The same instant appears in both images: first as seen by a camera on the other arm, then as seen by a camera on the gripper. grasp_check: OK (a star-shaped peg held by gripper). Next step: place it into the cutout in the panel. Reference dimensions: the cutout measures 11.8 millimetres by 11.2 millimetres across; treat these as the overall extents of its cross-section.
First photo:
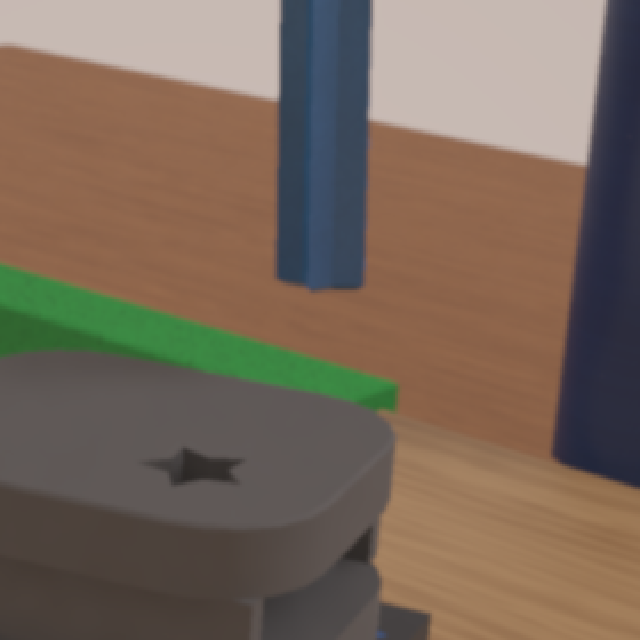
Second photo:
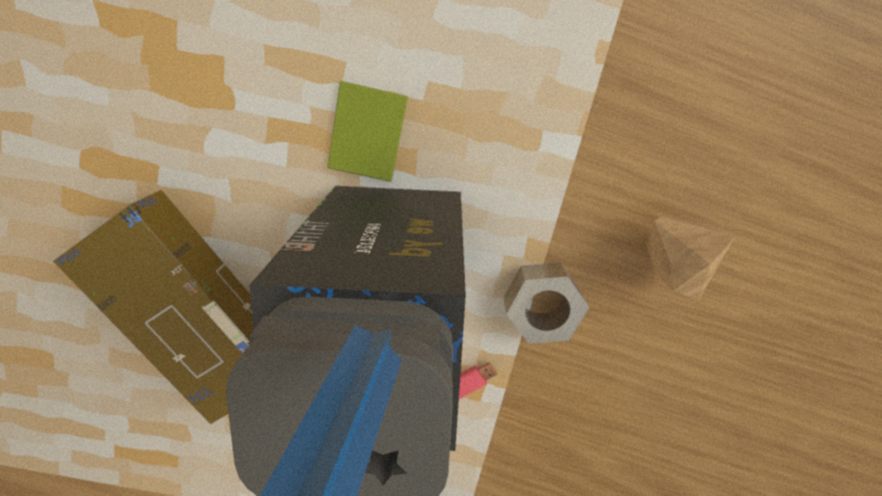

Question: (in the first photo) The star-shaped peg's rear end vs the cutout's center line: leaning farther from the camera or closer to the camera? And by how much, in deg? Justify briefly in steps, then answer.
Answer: If it were straight, the star-shaped peg would be seen about 75° from end-on
It's seen about 78° from end-on
Its rear end leans 78 - 75 = 3° farther from the camera, so its tip points closer to the camera
Answer: farther, 3°
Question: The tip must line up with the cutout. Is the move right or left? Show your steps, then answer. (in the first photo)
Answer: Tip at (324, 285), cutout at (196, 467)
Gap along the axis ≈ 10.5 mm
Pushed straight in, it lands at (317, 369)
Its miss has a component of 112.9 px right
Scale that way ≈ 8.87 px/mm
Offset = 112.9 / 8.87 = 12.7 mm
Answer: left
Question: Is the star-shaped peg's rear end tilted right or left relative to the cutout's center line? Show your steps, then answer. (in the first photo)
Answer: Tip at (324, 285)
30 mm back along its center line: (330, 29)
If it were straight, that would be at (345, 32)
The difference has a component of 15.4 px left
At about 8.73 px/mm, that's 15.4 / 8.73 = 1.8 mm
Its rear end leans asin(1.8 / 30) = 3° that way, so its tip points right
Answer: left
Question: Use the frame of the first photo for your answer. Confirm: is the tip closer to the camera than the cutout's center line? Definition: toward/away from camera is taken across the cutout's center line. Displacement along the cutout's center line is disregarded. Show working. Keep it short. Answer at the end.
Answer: The first photo: tip at (324, 285), cutout at (196, 467)
The second photo: tip at (374, 347), cutout at (383, 466)
Let g be the gap along the axis, d the offset away from the first photo's camera, and s the offset to the right in the first photo
s ≈ 12.7 mm
In the first photo it looks 22.7 mm out along the axis: 0.93 g + 0.35 d - 0.01 s = 22.7
In the second photo it looks -20.6 mm out along the axis: 0.69 g - 0.64 d - 0.33 s = -20.6
Solving: g = 10.6 mm, d = 37.1 mm
Answer: no
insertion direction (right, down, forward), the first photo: [-0.06, 0.94, 0.34]
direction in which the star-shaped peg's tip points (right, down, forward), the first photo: [0.00, 0.96, 0.28]
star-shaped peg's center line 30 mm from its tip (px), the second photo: (327, 452)
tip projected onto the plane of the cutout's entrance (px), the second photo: (381, 320)
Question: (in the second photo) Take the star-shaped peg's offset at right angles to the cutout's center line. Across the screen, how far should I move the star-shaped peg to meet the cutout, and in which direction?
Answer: 7.0 mm to the right
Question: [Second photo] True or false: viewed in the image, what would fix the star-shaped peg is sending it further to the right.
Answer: True
